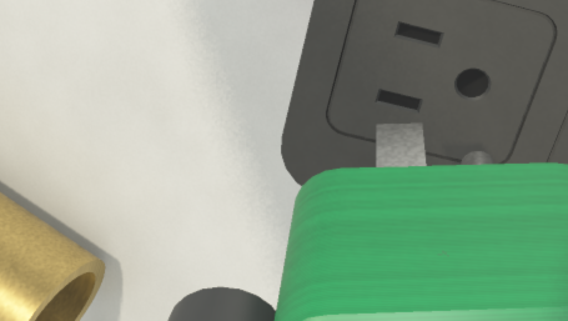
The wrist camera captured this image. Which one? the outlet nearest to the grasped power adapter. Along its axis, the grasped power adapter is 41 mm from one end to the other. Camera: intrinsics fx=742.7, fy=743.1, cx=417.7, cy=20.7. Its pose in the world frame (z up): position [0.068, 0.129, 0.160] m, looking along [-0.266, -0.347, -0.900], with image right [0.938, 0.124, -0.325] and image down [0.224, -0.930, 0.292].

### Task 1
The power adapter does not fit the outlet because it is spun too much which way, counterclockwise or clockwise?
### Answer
counterclockwise
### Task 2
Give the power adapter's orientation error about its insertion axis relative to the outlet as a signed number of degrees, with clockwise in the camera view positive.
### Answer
-15°
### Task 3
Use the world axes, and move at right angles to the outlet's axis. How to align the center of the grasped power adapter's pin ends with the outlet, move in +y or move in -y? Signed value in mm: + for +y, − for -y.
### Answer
+4
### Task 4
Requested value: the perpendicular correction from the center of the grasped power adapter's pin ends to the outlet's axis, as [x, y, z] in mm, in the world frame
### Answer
[0.5, 3.8, 0.0]
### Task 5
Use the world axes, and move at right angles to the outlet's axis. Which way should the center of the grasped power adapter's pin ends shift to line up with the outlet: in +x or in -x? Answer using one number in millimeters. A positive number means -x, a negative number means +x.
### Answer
0
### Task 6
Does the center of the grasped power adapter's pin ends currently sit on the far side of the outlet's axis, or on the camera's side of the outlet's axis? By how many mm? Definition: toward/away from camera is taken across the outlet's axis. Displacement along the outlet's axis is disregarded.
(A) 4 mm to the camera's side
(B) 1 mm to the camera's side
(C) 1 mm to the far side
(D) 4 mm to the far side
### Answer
D
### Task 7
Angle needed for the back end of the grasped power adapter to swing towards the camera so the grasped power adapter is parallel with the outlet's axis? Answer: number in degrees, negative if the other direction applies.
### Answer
+1
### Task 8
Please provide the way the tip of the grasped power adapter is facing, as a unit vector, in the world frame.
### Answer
[-0.37, 0.05, -0.93]
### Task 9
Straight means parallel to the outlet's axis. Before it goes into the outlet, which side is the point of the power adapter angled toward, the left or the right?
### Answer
It's angled toward the left.
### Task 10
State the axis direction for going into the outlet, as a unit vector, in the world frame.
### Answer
[-0.33, 0.05, -0.94]
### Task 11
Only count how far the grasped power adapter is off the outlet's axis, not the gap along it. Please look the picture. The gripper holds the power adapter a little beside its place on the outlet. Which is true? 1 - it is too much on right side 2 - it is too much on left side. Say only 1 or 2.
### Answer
2
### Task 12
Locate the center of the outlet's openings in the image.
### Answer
(438, 76)
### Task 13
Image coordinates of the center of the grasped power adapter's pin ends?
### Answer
(435, 164)
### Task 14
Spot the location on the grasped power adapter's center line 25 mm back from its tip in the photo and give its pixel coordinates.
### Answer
(450, 293)
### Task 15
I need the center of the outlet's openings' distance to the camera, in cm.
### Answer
12.3 cm
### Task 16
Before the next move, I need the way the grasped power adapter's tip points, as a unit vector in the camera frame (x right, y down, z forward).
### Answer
[-0.04, -0.40, 0.91]
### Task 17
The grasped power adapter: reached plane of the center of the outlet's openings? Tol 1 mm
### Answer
No
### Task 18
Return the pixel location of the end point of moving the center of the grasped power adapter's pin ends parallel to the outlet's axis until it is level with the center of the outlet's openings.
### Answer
(433, 96)
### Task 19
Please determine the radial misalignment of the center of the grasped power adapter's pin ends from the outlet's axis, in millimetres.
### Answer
4 mm
